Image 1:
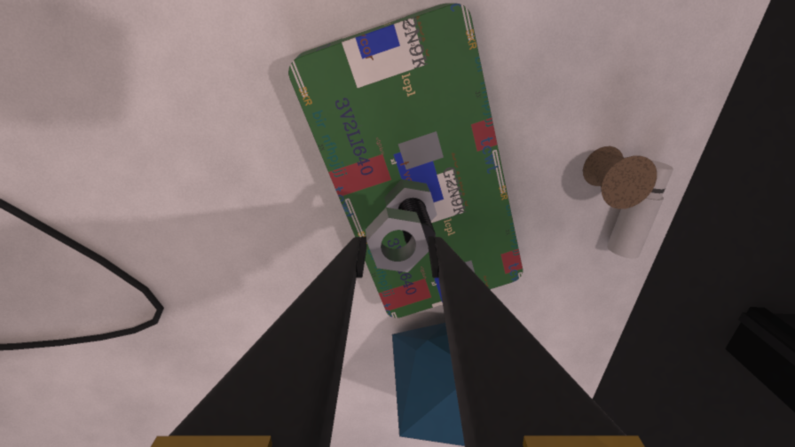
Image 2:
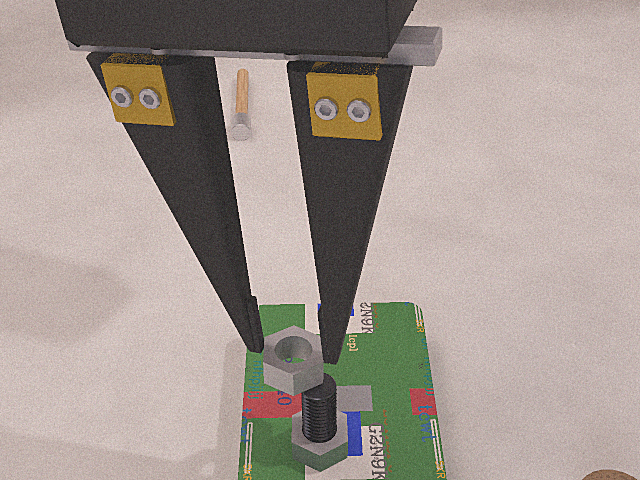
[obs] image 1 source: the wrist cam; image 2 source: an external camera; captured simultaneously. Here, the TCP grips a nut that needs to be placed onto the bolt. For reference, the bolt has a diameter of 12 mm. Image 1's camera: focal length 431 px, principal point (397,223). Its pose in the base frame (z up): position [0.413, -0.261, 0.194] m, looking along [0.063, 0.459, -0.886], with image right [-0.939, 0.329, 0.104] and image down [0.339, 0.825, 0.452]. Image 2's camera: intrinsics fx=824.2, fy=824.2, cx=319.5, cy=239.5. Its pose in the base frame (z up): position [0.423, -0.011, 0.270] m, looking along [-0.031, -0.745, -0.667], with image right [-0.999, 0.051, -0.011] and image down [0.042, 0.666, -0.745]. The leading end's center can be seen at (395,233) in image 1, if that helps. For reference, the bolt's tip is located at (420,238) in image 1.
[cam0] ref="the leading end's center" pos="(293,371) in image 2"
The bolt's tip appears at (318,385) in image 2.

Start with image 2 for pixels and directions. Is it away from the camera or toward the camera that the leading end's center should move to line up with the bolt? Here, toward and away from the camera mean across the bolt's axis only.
Toward
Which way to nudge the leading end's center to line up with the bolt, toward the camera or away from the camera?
Toward
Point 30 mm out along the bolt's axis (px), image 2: (317,323)
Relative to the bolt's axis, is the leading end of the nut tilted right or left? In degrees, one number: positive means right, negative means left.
-1
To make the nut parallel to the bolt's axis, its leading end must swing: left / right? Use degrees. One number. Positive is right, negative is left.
1
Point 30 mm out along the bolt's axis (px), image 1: (435,284)
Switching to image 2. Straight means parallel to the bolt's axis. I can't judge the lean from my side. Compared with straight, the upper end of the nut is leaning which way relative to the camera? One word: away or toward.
away
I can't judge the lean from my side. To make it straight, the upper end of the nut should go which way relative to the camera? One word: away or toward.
toward
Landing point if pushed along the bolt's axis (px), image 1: (395,232)
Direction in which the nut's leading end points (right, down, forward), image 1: [-0.11, -0.39, 0.91]
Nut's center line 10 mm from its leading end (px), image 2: (293,349)
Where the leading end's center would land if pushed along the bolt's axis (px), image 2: (293,372)
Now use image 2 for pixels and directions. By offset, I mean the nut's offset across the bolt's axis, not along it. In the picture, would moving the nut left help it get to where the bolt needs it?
No
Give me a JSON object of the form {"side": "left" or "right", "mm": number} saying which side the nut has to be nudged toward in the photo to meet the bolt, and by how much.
{"side": "right", "mm": 8.0}
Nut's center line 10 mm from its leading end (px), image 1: (398,245)
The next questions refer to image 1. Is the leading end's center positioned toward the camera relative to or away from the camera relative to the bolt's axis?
Toward
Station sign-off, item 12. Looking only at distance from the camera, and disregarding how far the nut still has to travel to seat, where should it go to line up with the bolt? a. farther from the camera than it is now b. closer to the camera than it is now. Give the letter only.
a
